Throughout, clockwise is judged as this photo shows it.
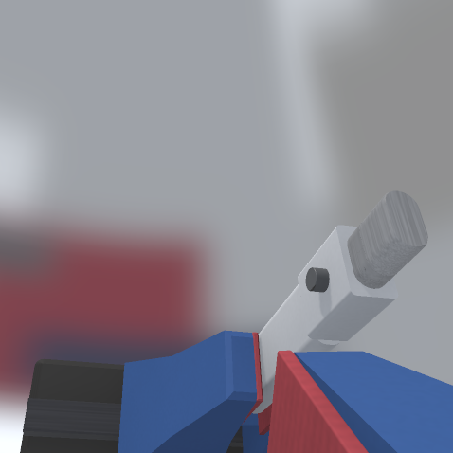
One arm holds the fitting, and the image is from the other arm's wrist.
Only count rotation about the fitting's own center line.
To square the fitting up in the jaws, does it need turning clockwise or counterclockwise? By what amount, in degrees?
Clockwise, 3°
